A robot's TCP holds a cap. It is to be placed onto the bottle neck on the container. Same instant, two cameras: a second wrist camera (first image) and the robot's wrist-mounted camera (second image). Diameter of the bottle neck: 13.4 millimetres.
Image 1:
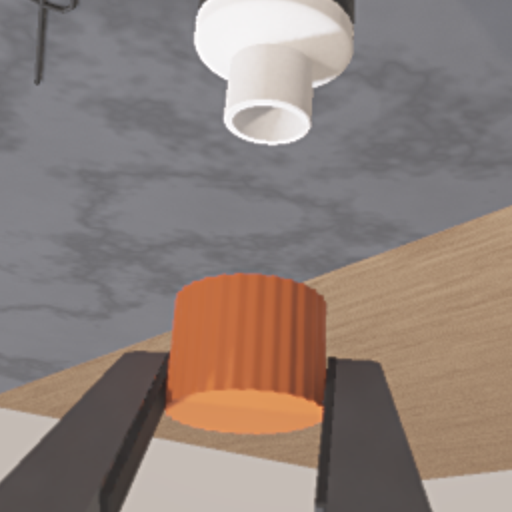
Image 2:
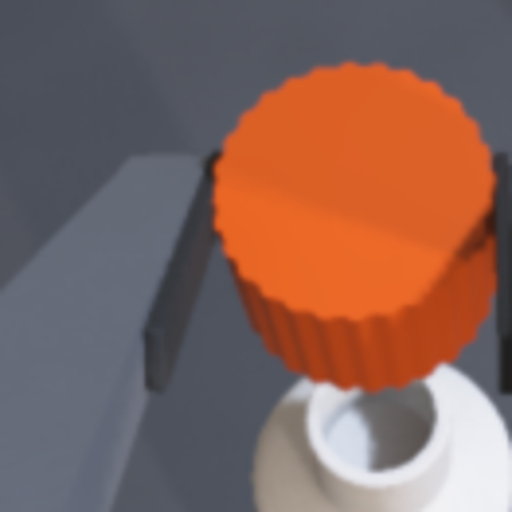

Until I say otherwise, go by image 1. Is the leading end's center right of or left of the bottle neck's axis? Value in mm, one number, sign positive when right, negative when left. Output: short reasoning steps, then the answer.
Leading end at (251, 303), bottle neck at (267, 123)
Gap along the axis ≈ 28.8 mm
Pushed straight on, it lands at (266, 126)
Its miss has a component of 0.8 px left
Scale that way ≈ 6.46 px/mm
Offset = 0.8 / 6.46 = 0.1 mm
Answer: -0.1
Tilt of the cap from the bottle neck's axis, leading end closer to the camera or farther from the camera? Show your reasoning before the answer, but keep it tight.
Leading end at (251, 303)
10 mm back along its center line: (247, 374)
If it were straight, that would be at (245, 375)
The difference has a component of 1.1 px closer to the camera
At about 1.9 px/mm, that's 1.1 / 1.9 = 0.6 mm
Its rear end leans asin(0.6 / 10) = 3° that way, so its leading end points farther from the camera
Answer: farther
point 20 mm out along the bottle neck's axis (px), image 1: (257, 243)
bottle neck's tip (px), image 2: (377, 415)
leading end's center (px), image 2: (368, 268)
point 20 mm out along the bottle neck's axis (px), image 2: (369, 324)
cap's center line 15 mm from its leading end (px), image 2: (352, 188)
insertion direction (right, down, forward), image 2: [0.02, 0.56, 0.83]
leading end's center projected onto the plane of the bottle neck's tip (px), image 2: (380, 406)
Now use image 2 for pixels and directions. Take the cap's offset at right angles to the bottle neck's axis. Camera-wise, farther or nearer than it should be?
Farther
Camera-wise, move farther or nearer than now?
Nearer
